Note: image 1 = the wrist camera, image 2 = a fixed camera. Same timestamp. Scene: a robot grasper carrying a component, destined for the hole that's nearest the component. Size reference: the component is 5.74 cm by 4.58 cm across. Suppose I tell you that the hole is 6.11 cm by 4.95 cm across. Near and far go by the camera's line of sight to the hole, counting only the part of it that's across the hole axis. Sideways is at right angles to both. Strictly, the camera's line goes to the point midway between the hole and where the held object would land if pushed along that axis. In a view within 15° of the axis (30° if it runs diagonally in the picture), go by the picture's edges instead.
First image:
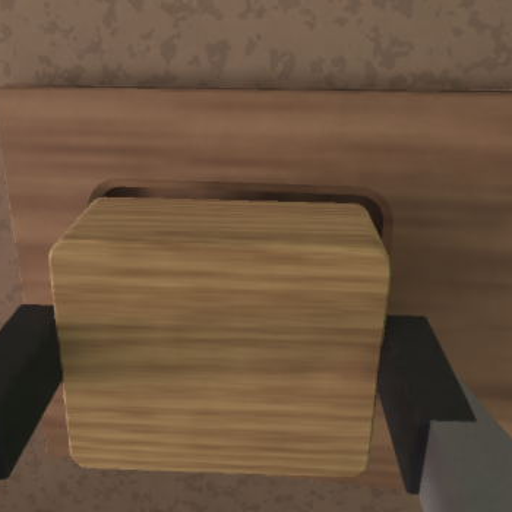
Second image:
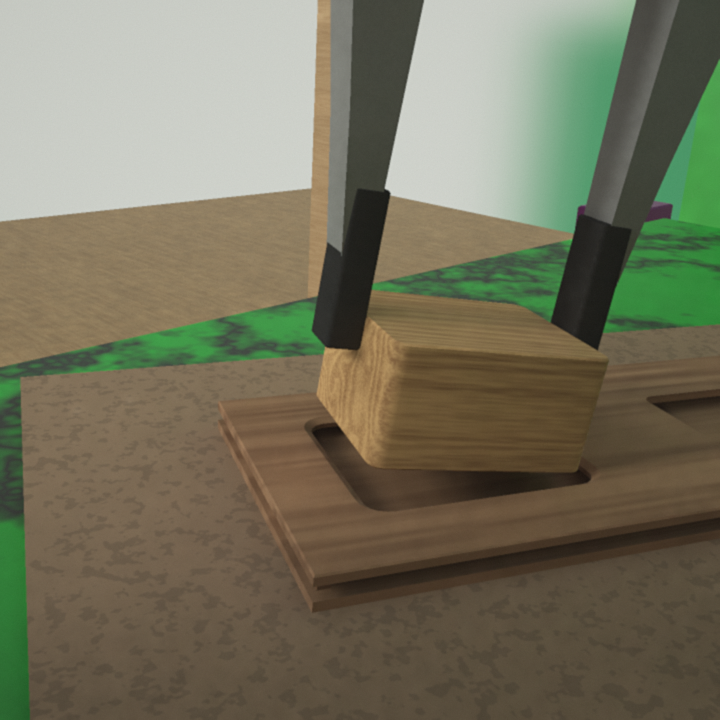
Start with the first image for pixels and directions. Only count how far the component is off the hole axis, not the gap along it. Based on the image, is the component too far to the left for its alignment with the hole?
Yes
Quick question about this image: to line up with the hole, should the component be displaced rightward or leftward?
It should be displaced rightward.
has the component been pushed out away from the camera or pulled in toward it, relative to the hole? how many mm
pulled in toward the camera, 1 mm
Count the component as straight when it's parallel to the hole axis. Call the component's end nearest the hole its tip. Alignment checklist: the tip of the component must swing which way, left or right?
right
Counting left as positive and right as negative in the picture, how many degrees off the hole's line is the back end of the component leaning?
-7°
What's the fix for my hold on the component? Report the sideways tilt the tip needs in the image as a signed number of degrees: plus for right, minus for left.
7°
